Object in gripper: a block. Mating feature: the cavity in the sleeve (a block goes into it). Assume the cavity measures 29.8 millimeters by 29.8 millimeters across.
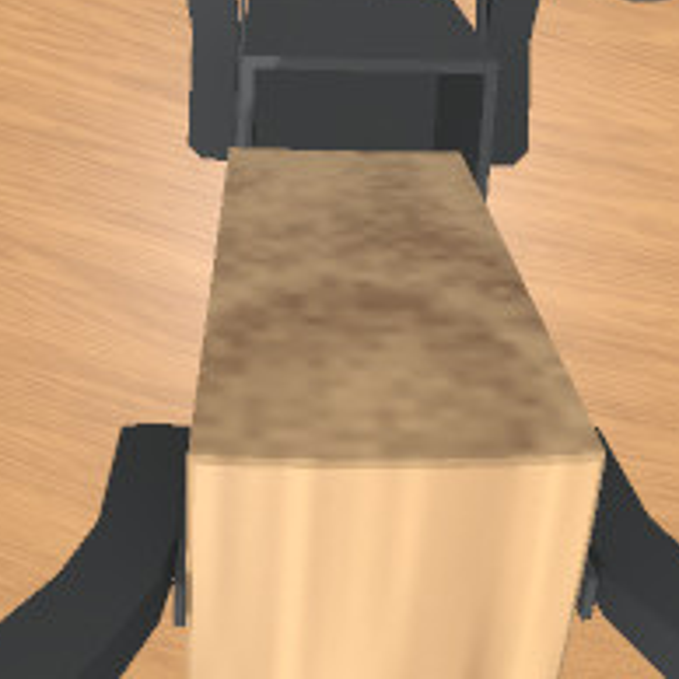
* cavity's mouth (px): (364, 179)
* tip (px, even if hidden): (339, 255)
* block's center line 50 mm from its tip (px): (366, 466)
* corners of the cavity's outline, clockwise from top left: (254, 67), (485, 73), (467, 281), (247, 278)
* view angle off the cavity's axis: 21 degrees
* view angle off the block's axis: 23 degrees
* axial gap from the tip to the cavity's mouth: 5 mm
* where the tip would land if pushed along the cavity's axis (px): (337, 240)
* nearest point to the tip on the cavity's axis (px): (367, 193)
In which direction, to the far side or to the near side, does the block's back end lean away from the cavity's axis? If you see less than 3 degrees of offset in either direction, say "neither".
neither
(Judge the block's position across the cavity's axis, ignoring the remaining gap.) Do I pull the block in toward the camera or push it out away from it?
Pull it in toward the camera, 8 mm.
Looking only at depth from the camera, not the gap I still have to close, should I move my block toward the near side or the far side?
Toward the near side.
